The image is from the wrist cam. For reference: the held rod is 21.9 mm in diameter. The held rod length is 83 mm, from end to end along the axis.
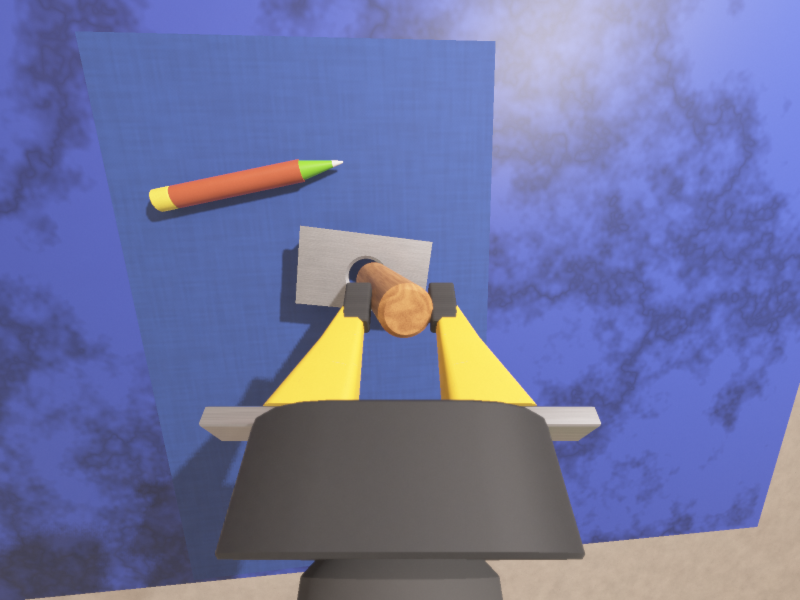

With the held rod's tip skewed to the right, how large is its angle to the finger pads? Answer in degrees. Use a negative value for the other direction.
-13
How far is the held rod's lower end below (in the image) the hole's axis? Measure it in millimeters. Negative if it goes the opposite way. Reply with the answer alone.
-0.3
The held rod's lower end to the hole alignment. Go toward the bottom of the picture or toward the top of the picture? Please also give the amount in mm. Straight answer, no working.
down, 0.3 mm
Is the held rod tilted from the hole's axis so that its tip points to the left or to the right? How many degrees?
left, 8 degrees
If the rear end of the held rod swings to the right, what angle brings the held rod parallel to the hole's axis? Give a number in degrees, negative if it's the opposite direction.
-8
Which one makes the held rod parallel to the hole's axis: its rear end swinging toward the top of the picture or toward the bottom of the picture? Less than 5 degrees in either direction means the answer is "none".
none
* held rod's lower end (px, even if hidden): (373, 279)
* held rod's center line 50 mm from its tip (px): (389, 295)
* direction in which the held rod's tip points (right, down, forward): [-0.23, -0.21, 0.95]
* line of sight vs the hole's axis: 8 degrees
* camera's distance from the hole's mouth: 21.4 cm
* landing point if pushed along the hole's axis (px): (373, 276)
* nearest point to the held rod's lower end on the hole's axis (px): (366, 280)
